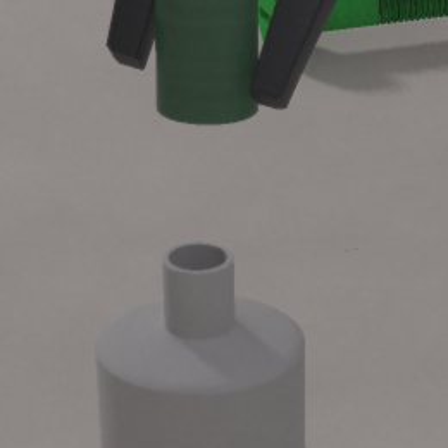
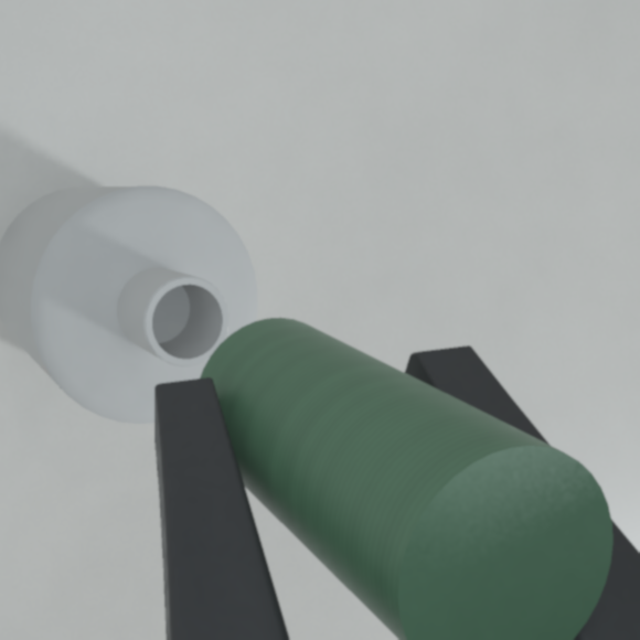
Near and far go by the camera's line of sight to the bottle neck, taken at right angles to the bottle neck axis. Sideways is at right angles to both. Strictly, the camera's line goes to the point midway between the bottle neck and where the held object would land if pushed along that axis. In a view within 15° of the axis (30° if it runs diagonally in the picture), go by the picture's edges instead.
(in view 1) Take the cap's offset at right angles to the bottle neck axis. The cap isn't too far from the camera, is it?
Yes, it is.
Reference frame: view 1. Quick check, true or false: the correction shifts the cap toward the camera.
True
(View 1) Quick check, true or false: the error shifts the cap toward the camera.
False
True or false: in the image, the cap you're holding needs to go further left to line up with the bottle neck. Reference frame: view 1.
True
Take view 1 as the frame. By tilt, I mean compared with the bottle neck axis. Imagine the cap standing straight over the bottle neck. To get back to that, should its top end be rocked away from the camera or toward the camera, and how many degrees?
Toward the camera, 6 degrees.
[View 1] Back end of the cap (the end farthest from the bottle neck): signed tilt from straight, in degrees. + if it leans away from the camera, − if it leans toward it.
6°
